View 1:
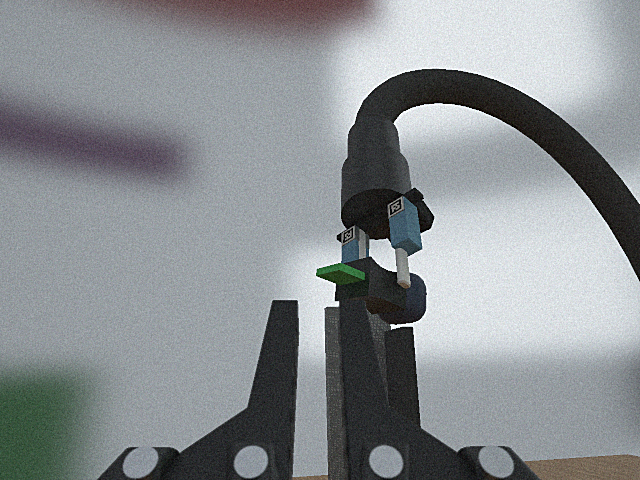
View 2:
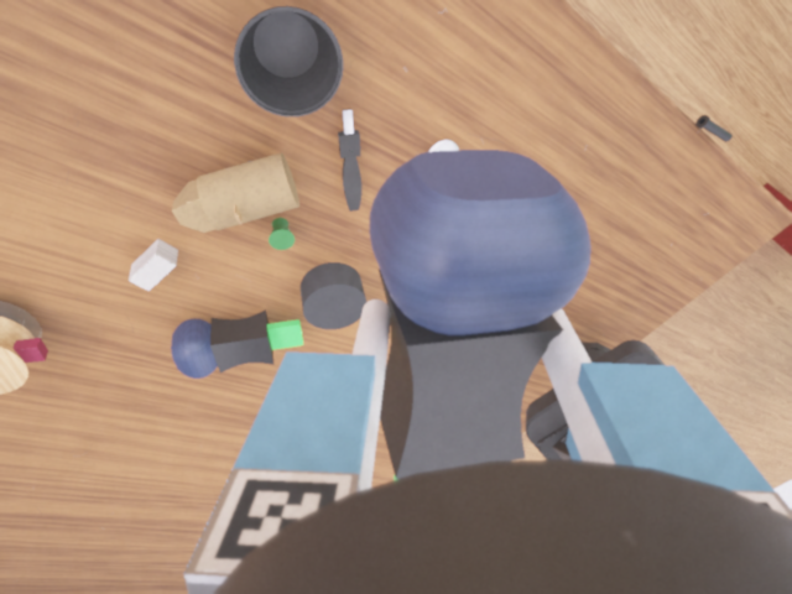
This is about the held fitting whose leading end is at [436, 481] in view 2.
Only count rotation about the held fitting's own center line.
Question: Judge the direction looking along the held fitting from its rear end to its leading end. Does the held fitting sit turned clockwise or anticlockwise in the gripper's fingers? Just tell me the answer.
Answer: Anticlockwise

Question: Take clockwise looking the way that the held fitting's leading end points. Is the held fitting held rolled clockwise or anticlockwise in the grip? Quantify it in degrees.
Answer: Anticlockwise, 16 degrees

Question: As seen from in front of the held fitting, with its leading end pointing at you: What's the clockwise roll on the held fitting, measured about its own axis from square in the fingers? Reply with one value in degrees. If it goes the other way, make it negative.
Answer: 16

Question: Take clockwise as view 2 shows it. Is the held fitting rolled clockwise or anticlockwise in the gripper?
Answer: Anticlockwise
